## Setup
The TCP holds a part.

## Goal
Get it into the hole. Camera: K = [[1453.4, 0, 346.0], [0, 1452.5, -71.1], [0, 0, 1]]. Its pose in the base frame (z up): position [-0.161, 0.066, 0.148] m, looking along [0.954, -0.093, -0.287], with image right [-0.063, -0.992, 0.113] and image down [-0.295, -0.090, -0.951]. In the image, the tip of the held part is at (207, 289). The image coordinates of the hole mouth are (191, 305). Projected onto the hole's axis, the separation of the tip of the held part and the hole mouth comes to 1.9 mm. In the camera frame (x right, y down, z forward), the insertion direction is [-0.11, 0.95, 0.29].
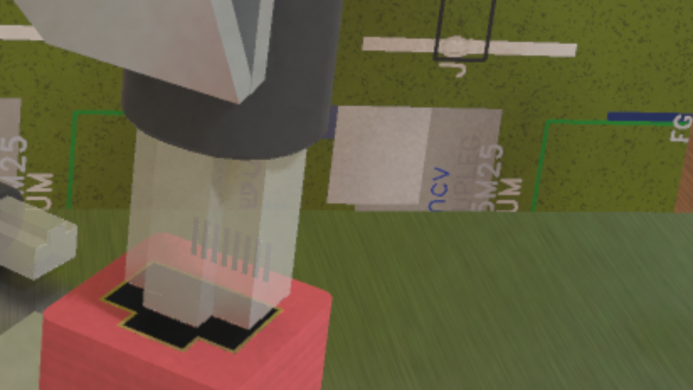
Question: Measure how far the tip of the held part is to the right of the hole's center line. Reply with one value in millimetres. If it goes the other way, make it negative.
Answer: 1.1
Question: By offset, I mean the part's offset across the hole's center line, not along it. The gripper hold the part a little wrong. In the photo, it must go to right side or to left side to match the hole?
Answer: Left side
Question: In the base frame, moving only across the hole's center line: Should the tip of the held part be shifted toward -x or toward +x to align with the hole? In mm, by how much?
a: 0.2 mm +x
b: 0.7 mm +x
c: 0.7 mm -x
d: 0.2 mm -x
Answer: b
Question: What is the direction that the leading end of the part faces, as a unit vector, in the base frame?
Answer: [-0.01, 0.00, -1.00]
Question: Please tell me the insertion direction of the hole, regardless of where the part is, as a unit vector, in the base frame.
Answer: [0.00, 0.00, -1.00]
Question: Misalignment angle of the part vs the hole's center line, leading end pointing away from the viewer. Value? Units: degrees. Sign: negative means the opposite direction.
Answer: -1
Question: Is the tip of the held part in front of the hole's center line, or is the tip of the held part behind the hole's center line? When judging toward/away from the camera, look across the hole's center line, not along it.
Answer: In front
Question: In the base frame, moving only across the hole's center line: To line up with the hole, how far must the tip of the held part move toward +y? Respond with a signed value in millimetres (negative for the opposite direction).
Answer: 1.1
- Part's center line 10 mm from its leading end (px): (218, 177)
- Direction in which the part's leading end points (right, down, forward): [-0.11, 0.96, 0.27]
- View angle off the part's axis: 60°
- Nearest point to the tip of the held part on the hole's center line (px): (193, 284)
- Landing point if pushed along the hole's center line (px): (205, 310)
